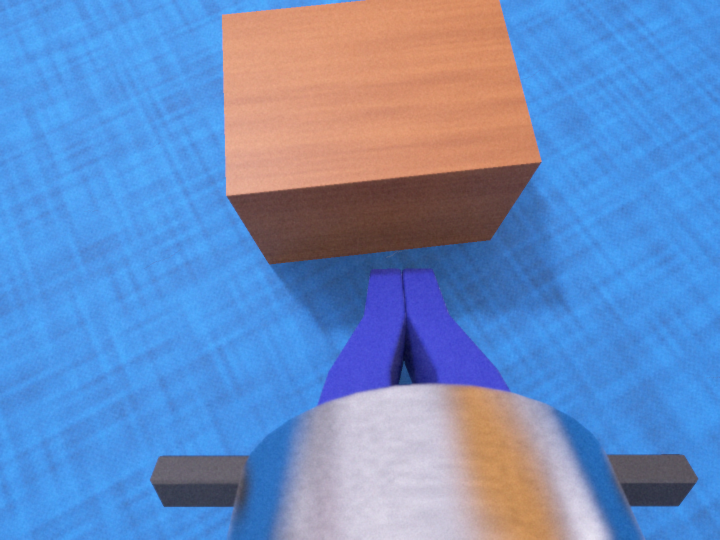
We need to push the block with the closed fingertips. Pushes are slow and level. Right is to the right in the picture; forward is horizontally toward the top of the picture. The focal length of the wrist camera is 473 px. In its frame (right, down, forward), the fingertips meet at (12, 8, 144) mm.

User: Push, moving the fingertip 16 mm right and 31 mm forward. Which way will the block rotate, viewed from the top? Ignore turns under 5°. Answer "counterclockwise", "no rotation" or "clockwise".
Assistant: counterclockwise

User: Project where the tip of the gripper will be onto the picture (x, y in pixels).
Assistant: (446, 202)

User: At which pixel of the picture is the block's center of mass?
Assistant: (370, 139)
